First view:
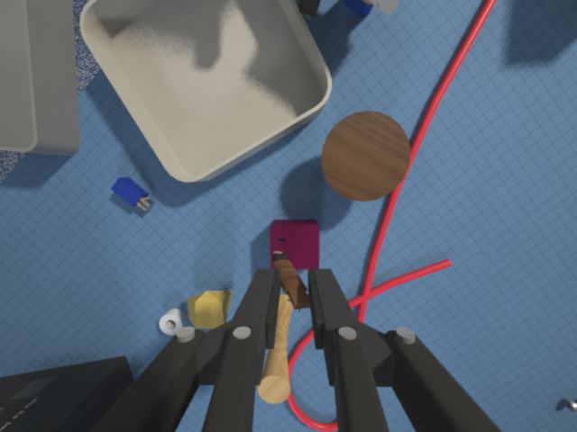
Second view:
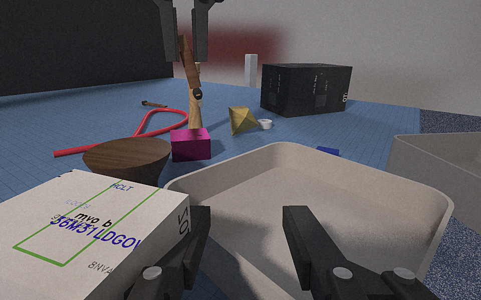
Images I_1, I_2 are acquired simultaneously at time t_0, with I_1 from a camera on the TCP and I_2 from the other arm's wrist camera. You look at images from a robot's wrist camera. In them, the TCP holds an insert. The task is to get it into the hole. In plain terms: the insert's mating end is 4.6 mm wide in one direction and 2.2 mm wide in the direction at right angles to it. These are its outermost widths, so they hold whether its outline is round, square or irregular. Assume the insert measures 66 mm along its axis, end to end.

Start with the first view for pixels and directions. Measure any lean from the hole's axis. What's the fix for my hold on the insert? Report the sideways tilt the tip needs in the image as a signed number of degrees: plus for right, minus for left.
13°
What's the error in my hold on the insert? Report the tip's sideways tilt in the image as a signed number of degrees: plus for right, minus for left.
-13°
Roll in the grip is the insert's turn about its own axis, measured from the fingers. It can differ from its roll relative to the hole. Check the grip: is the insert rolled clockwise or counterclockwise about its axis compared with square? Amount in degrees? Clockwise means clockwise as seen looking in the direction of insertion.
Unclear from this view: somewhere between 30° clockwise and 11° counterclockwise. I'd look again from closer, or from another side.
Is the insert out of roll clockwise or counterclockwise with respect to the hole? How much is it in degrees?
Hard to tell from this view: probably between 31° clockwise and 10° counterclockwise. A closer look or another angle would help.
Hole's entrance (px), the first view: (282, 240)
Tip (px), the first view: (275, 252)
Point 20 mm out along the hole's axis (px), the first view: (280, 248)
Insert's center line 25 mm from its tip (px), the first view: (283, 266)
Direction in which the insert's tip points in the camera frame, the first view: [-0.22, -0.18, 0.96]
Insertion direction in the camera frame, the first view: [0.02, -0.17, 0.98]
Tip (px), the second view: (201, 107)
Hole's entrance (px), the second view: (199, 135)
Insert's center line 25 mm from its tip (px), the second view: (194, 81)
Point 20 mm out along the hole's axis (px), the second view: (198, 116)
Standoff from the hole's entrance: 29 mm
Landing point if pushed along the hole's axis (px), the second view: (202, 135)
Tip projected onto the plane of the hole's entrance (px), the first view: (278, 240)
